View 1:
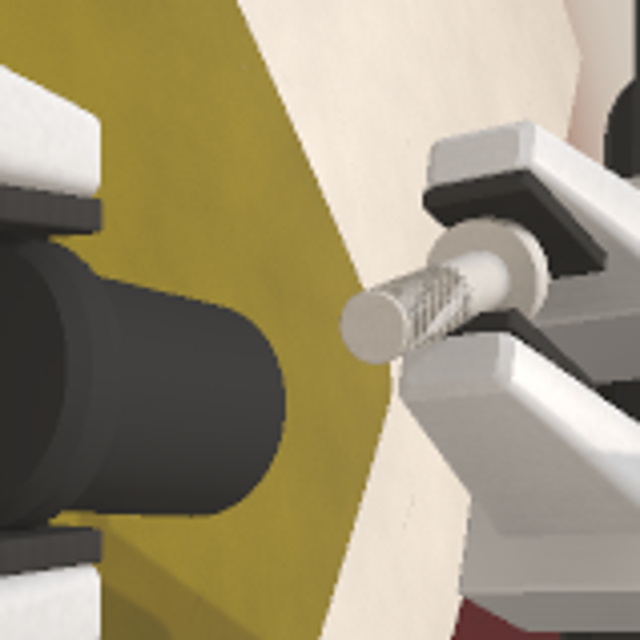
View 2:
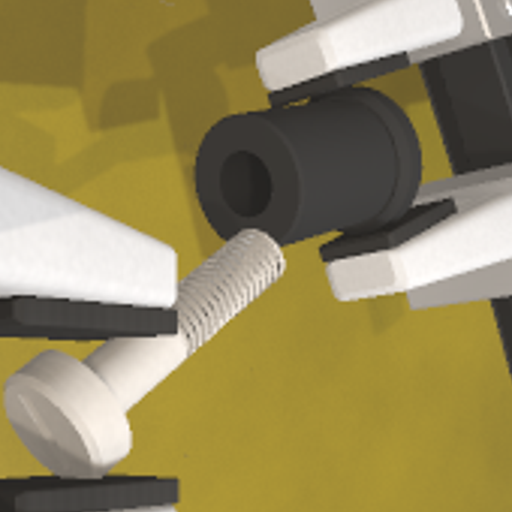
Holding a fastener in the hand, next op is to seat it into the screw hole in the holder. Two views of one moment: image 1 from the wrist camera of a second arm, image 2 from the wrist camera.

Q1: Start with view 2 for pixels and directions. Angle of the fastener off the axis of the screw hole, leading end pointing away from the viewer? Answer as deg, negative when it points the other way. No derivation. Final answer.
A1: -6
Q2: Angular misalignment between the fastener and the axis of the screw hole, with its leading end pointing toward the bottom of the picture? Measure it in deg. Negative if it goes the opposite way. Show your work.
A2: Leading end at (261, 253)
30 mm back along its center line: (47, 434)
If it were straight, that would be at (23, 330)
The difference has a component of 110.0 px toward the bottom of the picture
At about 12.32 px/mm, that's 110.0 / 12.32 = 8.9 mm
Its back end leans asin(8.9 / 30) = 17° that way, so its leading end points toward the top of the picture
So: -17
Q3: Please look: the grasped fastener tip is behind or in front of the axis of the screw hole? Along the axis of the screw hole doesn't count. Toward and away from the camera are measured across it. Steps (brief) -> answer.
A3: View 2: leading end at (261, 253), screw hole at (245, 184)
View 1: leading end at (372, 327), screw hole at (200, 410)
Let g be the gap along the axis, d the offset away from view 2's camera, and s the offset downward in view 2
s ≈ 7.4 mm
In view 2 it looks 0.0 mm out along the axis: 0.65 g + 0.76 d - 0.04 s = 0.0
In view 1 it looks 12.4 mm out along the axis: 0.6 g - 0.8 d - 0.07 s = 12.4
Solving: g = 10.3 mm, d = -8.4 mm
So: in front
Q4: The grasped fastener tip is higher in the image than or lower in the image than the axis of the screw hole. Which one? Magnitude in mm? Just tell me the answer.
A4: lower, 7.4 mm
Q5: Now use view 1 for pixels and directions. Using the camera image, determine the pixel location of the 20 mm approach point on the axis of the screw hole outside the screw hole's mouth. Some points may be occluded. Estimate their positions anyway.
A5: (338, 430)
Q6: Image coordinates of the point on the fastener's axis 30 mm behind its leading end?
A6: (494, 274)
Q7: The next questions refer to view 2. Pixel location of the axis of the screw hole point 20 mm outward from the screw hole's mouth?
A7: (114, 215)
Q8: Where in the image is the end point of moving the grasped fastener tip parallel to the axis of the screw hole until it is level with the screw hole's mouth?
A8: (321, 234)
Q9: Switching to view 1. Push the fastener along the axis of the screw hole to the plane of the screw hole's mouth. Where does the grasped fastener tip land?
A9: (301, 308)
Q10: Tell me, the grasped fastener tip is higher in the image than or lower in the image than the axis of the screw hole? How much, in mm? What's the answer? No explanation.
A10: higher, 8.7 mm
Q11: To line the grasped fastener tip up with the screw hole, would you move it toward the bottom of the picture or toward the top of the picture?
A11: down
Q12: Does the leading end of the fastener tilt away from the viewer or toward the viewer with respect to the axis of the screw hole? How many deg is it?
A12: toward, 9°
